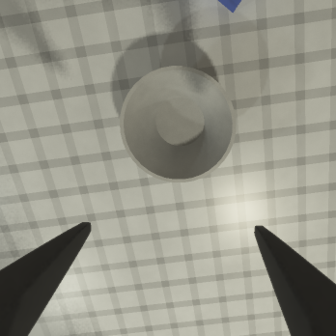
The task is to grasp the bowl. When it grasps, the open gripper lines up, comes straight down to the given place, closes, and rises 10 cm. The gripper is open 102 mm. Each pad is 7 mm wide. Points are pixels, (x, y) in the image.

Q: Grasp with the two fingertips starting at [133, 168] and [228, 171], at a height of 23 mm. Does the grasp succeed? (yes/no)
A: no
